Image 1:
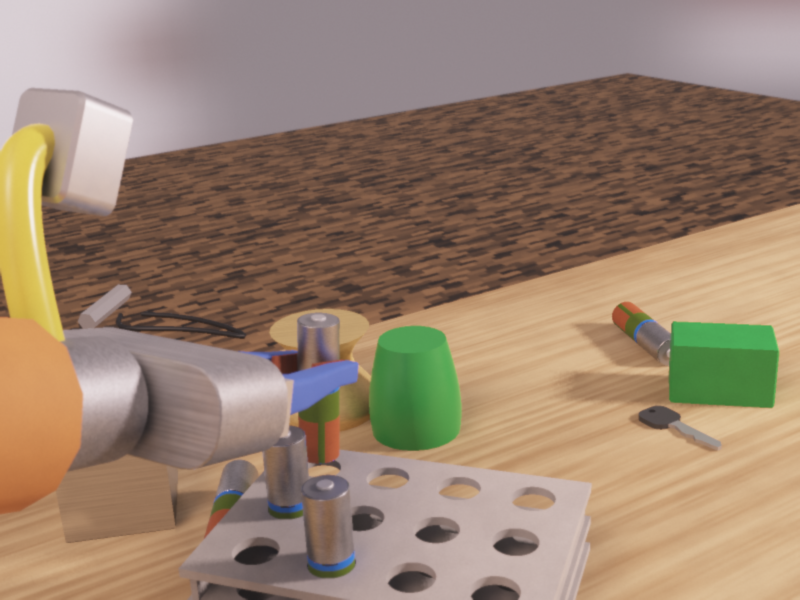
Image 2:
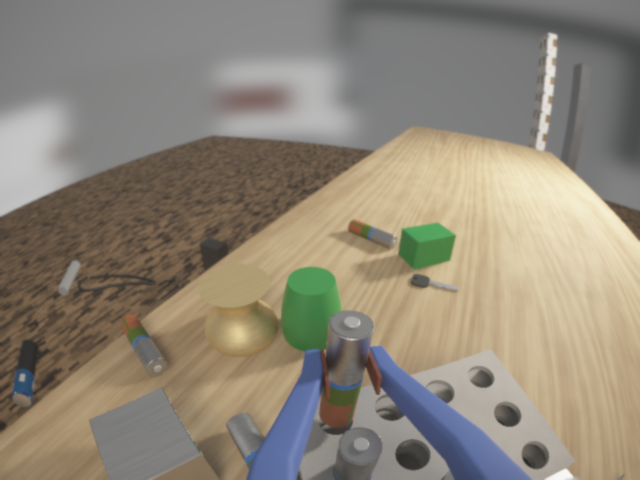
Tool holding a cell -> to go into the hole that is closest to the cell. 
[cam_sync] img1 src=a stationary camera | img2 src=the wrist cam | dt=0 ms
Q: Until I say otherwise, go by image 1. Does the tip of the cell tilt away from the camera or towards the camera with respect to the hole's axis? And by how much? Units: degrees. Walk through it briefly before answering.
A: Tip at (319, 454)
50 mm back along its center line: (318, 351)
If it were straight, that would be at (310, 353)
The difference has a component of 0.9 px away from the camera
At about 0.94 px/mm, that's 0.9 / 0.94 = 1.0 mm
Its rear end leans asin(1.0 / 50) = 1° that way, so its tip points towards the camera
So: Towards, 1°

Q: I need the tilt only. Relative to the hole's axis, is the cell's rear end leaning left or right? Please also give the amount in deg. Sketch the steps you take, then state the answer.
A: Tip at (319, 454)
50 mm back along its center line: (318, 351)
If it were straight, that would be at (310, 353)
The difference has a component of 8.3 px right
At about 2.32 px/mm, that's 8.3 / 2.32 = 3.6 mm
Its rear end leans asin(3.6 / 50) = 4° that way, so its tip points left
So: Right, 4°

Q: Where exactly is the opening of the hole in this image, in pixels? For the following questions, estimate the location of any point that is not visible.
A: (320, 468)

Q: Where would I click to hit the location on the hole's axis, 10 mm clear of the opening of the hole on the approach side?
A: (318, 449)

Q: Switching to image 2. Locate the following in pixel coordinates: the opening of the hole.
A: (335, 420)

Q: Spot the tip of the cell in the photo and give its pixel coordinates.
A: (336, 413)

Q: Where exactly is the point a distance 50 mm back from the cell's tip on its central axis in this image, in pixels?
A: (347, 349)

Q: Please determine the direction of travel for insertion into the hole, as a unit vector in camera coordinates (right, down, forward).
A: [-0.01, 0.89, 0.46]

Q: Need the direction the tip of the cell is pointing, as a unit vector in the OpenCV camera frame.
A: [-0.05, 0.91, 0.41]

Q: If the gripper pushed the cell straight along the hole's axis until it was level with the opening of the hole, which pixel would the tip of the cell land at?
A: (335, 420)

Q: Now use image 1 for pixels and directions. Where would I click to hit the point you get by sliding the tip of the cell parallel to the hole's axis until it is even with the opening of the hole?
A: (320, 468)
